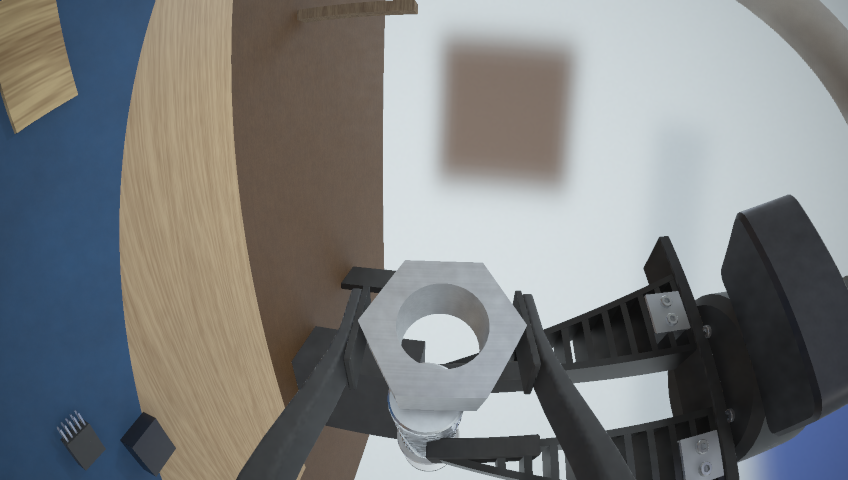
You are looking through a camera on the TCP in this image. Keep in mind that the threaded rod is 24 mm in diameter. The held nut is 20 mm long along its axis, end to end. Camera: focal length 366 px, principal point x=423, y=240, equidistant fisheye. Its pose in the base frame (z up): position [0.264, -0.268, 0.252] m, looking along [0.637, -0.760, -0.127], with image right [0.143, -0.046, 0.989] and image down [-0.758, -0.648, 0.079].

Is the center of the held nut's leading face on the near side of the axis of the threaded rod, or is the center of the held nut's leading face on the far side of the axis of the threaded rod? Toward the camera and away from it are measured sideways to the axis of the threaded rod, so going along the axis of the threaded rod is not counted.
Far side
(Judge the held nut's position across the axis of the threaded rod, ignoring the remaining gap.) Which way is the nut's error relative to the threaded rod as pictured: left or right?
Right
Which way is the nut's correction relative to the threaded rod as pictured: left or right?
Left
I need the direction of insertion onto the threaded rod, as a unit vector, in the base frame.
[0.00, -1.00, -0.03]
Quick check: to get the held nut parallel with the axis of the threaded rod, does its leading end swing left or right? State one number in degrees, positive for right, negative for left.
+1
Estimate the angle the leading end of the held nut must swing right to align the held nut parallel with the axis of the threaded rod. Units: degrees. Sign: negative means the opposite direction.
+1
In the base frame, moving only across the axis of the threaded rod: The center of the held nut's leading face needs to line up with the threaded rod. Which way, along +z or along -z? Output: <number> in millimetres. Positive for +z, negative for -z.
-2.2
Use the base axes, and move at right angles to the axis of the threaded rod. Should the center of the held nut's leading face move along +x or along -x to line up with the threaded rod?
-x
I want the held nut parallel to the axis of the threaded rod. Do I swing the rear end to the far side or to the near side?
Far side
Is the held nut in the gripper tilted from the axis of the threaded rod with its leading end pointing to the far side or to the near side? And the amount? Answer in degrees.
Far side, 5°
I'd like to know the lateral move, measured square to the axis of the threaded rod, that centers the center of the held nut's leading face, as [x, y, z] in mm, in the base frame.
[-15.2, 0.1, -2.2]
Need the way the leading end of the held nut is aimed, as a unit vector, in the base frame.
[0.08, -1.00, -0.05]
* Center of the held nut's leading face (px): x=440, y=349
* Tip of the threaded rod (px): x=426, y=397
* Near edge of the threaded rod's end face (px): x=425, y=432
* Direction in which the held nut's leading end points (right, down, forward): [0.00, 0.58, 0.81]
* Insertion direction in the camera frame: [0.02, 0.65, 0.76]
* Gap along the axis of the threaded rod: 2.3 mm
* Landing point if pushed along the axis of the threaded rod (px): x=439, y=352
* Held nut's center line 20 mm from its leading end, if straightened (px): x=441, y=319
